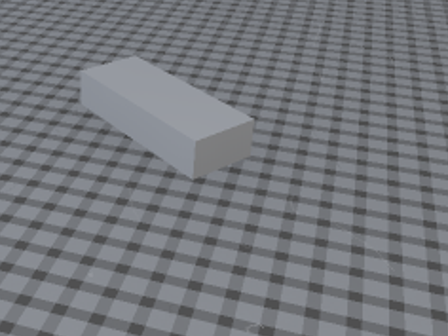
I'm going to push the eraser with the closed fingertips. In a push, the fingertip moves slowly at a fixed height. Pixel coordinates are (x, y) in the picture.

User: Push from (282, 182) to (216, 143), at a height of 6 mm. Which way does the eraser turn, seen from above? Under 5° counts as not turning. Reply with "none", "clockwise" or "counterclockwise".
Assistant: none
